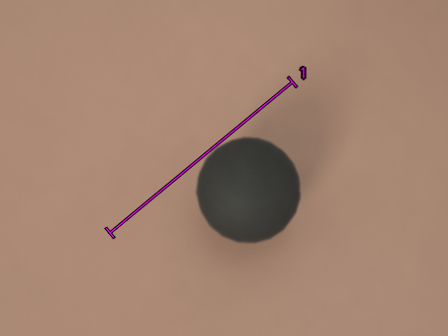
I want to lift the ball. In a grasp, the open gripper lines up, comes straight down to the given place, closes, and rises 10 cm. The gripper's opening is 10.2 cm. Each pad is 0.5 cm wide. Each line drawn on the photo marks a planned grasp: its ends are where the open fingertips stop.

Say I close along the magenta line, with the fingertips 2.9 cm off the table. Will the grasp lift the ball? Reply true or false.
false
